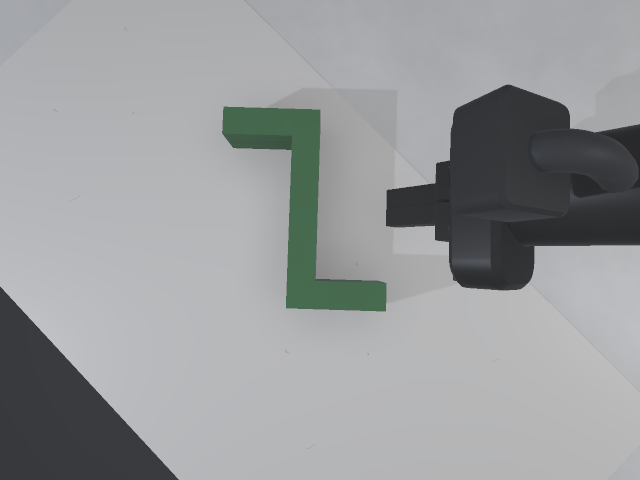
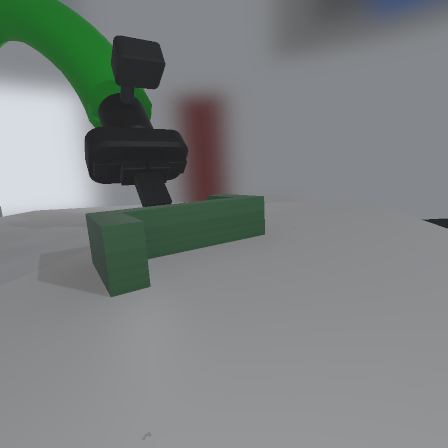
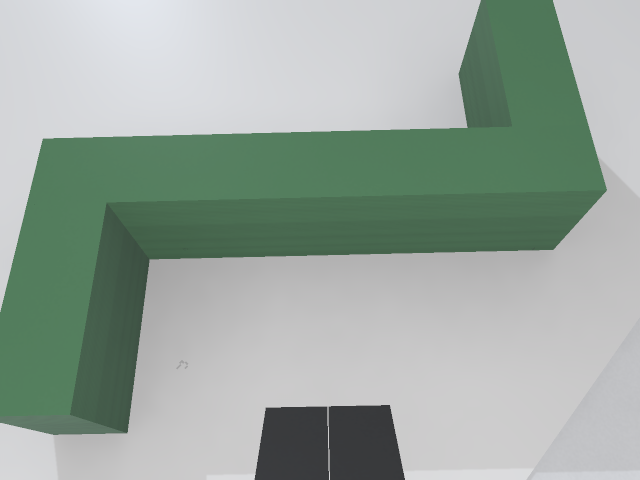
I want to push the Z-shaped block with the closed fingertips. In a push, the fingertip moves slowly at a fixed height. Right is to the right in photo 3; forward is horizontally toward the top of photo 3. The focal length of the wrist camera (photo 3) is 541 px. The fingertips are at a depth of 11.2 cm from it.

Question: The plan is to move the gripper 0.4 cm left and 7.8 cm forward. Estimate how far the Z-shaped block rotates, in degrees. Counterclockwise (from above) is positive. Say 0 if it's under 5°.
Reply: 0
